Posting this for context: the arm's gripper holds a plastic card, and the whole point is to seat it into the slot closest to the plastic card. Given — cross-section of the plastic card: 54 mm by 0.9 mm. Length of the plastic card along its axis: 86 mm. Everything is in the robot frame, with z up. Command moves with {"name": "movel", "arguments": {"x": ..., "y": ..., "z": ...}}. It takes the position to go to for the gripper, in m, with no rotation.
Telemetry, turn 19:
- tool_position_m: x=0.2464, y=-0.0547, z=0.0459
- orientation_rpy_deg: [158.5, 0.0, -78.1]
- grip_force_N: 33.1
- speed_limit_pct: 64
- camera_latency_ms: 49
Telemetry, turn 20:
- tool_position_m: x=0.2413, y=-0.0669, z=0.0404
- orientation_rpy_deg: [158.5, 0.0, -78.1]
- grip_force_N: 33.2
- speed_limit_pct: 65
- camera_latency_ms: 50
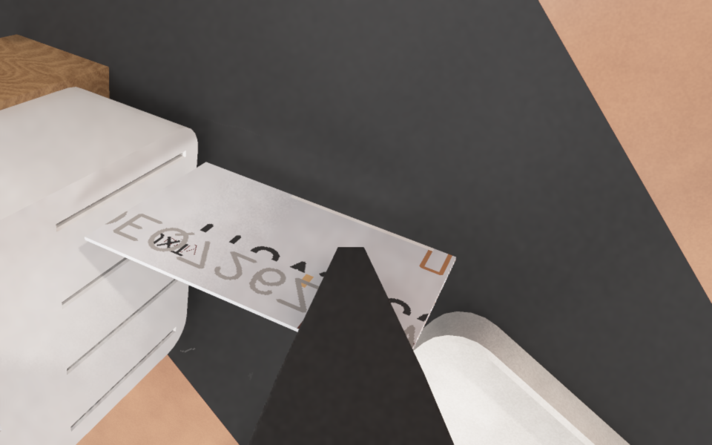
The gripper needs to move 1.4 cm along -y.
{"name": "movel", "arguments": {"x": 0.2413, "y": -0.0809, "z": 0.0404}}
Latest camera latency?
50 ms
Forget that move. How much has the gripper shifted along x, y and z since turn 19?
x=-0.0051, y=-0.0122, z=-0.0055
